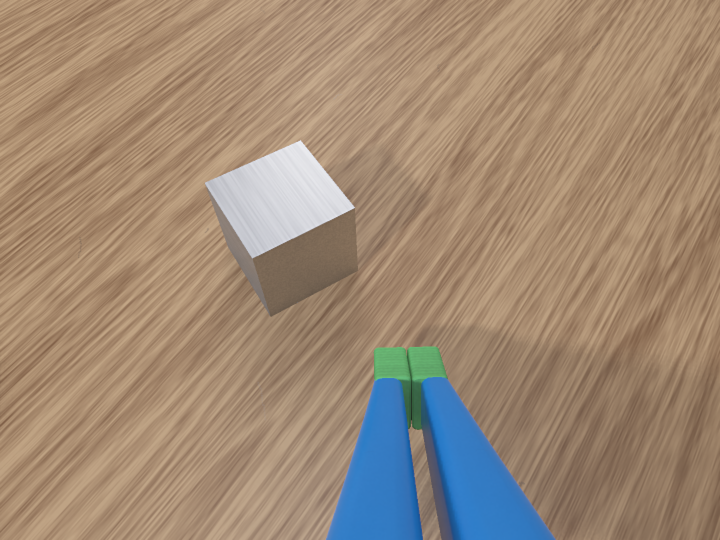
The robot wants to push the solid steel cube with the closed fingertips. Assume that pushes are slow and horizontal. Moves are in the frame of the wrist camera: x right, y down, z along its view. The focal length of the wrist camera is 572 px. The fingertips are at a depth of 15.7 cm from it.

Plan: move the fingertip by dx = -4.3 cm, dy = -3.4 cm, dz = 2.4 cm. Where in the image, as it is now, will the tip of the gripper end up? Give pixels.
[264, 250]

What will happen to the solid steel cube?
It slides, and turns clockwise by about 35° (seen from above).
